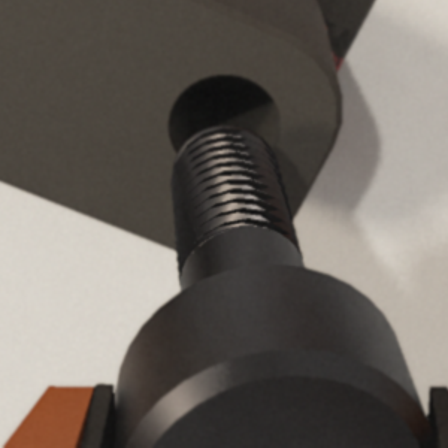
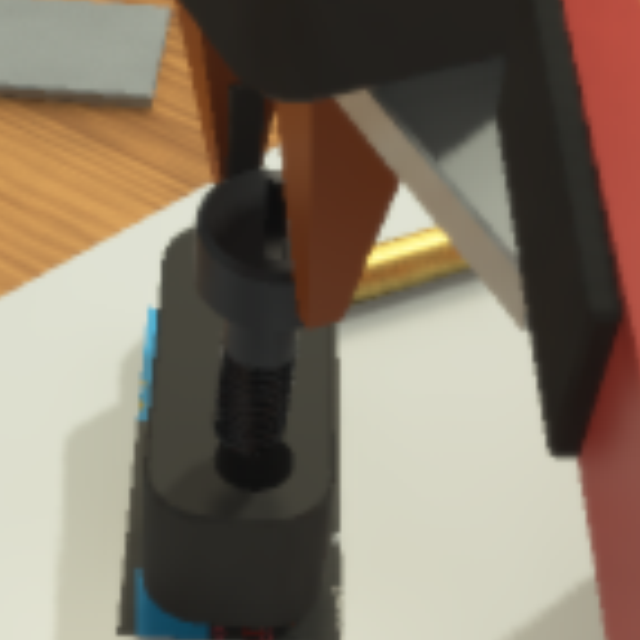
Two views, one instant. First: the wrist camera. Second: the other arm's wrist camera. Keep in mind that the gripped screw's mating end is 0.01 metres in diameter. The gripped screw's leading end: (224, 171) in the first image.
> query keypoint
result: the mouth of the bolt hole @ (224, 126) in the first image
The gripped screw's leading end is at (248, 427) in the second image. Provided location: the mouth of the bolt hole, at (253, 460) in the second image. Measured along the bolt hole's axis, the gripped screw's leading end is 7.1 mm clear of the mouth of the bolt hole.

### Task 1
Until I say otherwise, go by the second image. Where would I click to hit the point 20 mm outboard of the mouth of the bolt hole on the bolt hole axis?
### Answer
(261, 357)
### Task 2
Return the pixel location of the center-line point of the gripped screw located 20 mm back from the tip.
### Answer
(261, 330)
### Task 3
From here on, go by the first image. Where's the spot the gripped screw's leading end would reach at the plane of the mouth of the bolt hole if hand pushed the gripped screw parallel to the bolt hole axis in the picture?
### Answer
(224, 137)
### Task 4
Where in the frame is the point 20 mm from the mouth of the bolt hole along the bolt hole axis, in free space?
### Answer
(223, 233)
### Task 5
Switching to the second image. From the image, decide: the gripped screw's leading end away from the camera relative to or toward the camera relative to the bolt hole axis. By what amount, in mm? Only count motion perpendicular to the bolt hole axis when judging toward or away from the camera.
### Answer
1 mm toward
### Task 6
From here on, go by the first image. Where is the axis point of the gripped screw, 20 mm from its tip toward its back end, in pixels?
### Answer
(245, 296)
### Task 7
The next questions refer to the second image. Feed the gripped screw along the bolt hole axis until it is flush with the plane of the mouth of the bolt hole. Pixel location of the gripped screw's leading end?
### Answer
(246, 462)
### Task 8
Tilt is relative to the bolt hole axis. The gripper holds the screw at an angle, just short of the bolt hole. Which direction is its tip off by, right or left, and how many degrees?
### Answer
Left, 2 degrees
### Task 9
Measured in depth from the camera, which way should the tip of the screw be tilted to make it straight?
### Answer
Toward the camera
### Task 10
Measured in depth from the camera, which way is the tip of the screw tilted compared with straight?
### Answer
Away from the camera
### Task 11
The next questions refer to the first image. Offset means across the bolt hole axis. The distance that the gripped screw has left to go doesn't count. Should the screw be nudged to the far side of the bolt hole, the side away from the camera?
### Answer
No
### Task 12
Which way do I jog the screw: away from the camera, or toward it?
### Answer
toward
